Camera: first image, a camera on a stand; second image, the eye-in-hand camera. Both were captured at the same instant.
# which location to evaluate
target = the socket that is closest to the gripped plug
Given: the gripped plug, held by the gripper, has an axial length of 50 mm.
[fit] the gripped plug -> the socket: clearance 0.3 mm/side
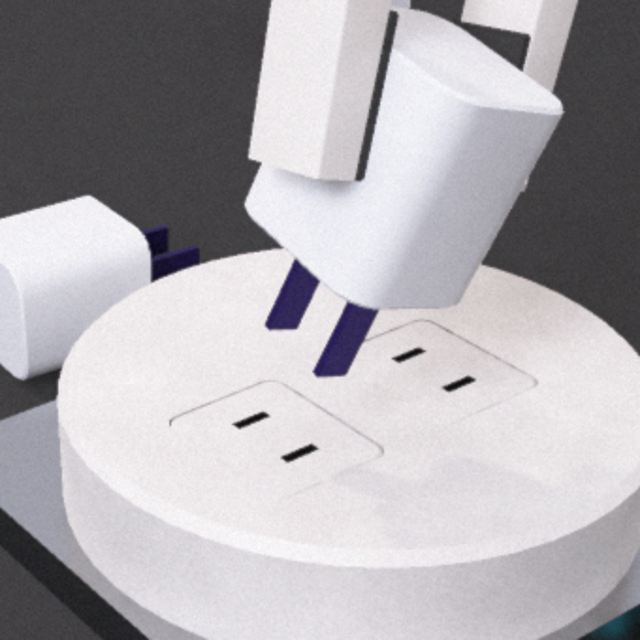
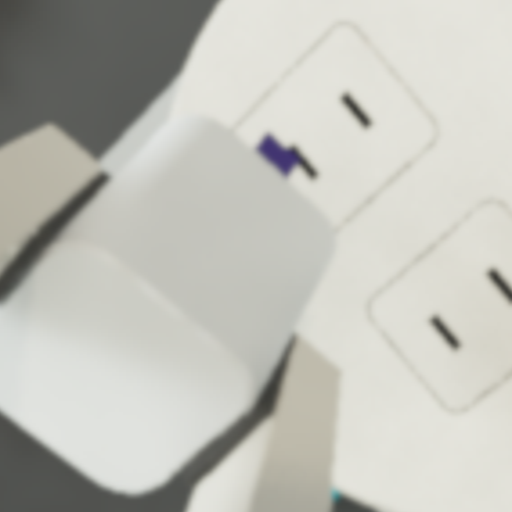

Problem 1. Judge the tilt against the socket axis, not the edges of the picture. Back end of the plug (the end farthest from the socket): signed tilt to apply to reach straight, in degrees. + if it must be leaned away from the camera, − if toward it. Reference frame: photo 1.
-3°
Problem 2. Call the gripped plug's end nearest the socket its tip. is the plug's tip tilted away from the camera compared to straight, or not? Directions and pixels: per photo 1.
no
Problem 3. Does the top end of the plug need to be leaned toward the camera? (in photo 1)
Yes
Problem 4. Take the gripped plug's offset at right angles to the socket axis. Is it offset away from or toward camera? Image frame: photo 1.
Toward
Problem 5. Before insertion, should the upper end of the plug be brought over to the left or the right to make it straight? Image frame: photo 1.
left
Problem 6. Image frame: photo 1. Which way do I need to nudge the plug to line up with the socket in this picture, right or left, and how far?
Left, 4.0 mm
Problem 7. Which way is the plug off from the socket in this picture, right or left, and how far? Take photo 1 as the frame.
Right, 4.0 mm
